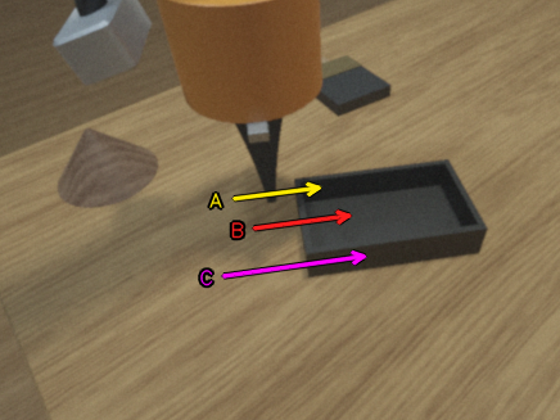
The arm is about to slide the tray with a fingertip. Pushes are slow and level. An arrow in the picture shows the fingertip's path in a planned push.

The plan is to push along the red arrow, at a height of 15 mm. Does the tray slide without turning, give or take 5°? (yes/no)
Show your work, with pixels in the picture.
The push goes from (254, 228) to (348, 215).
In the picture, it goes mostly right.
The center of mass is at (382, 218). Projected to the push's height, it's at (383, 211).
The push's line passes through the center of mass.
Pushing right, through the center of mass, slides it with almost no turn.
Answer: yes
